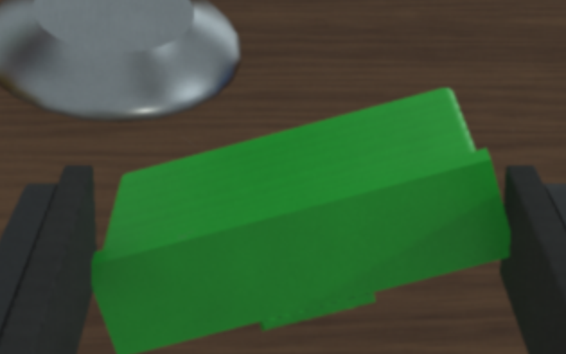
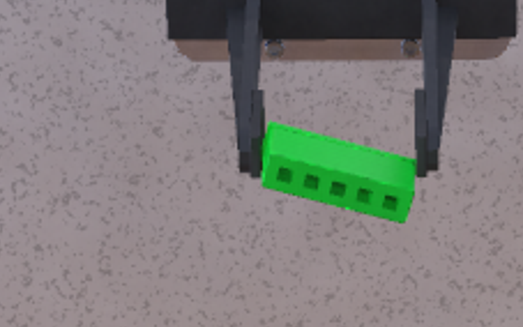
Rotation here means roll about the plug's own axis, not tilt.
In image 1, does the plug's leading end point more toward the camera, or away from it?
Away

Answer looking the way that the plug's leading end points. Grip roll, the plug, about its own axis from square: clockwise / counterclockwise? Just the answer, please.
Counterclockwise
